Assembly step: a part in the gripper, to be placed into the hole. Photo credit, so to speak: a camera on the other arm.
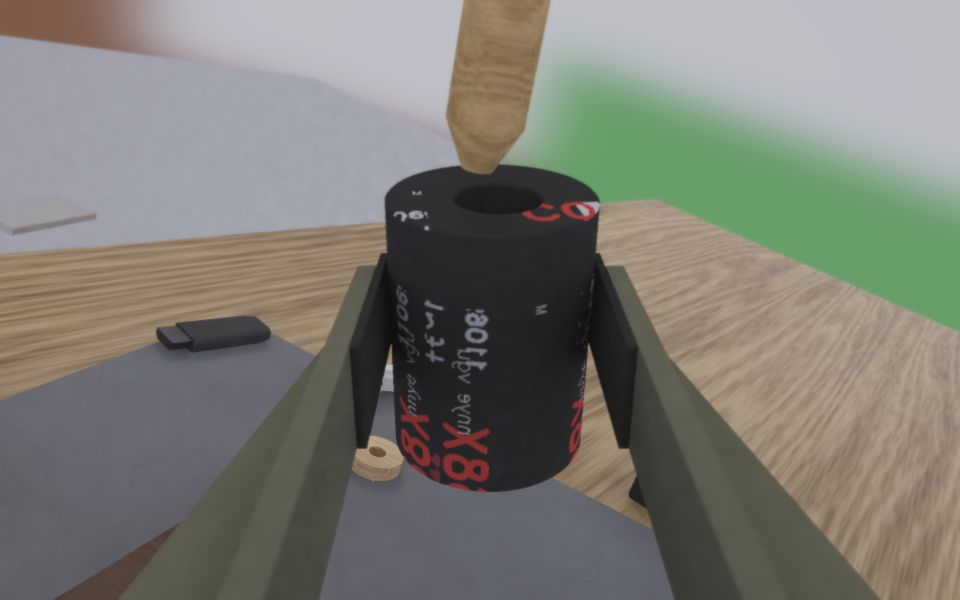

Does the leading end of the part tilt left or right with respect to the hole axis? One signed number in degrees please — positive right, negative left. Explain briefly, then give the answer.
Leading end at [476, 168]
30 mm back along its center line: [505, 7]
If it were straight, that would be at [478, 5]
The difference has a component of 27.8 px right
At about 5.6 px/mm, that's 27.8 / 5.6 = 5.0 mm
Its rear end leans asin(5.0 / 30) = 10° that way, so its leading end points left
Answer: -10

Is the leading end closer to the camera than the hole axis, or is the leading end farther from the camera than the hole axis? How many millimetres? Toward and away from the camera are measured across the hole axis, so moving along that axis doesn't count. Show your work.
Leading end at [476, 168], hole at [498, 197]
Gap along the axis ≈ 5.8 mm
Pushed straight in, it lands at [476, 196]
Its miss has a component of 0.6 px farther from the camera
Scale that way ≈ 1.69 px/mm
Offset = 0.6 / 1.69 = 0.4 mm
Answer: 0.4 mm farther

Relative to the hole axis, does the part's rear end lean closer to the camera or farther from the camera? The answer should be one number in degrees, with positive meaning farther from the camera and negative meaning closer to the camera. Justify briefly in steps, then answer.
If it were straight, the part would be seen about 73° from end-on
It's seen about 74° from end-on
Its rear end leans 74 - 73 = 1° farther from the camera, so its leading end points closer to the camera
Answer: 1

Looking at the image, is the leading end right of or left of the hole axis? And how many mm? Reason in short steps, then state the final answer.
Leading end at [476, 168], hole at [498, 197]
Gap along the axis ≈ 5.8 mm
Pushed straight in, it lands at [476, 196]
Its miss has a component of 21.7 px left
Scale that way ≈ 5.04 px/mm
Offset = 21.7 / 5.04 = 4.3 mm
Answer: 4.3 mm left
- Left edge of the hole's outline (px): [454, 197]
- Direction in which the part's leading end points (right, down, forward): [-0.17, 0.89, 0.42]
